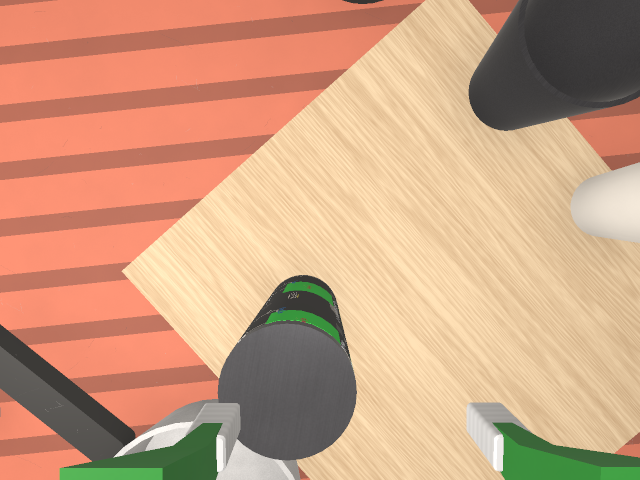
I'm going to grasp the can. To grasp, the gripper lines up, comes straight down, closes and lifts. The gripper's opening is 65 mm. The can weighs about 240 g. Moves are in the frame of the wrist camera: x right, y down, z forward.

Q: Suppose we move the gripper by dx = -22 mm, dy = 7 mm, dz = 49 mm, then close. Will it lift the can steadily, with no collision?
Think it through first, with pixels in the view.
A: Open fingertips: (215, 373) and (366, 373)
Their height above the table: 117 mm
Way in: clear.
The fingers overlap it by 17 mm from their tips.
Width at the pads: 52 mm
Once gripped, the pads press on it head-on.
Weight: about 240 g
Center of mass: (297, 336), 1 mm horizontally from the middle of where it's gripped
The pads can hold that.
Answer: Yes.

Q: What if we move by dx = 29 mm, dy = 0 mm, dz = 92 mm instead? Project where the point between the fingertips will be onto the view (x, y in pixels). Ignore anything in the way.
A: (389, 332)

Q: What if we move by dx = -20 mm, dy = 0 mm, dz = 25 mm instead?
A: (291, 381)

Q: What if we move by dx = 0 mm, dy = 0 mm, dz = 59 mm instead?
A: (340, 351)

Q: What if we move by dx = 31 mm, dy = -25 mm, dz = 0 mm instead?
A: (462, 331)
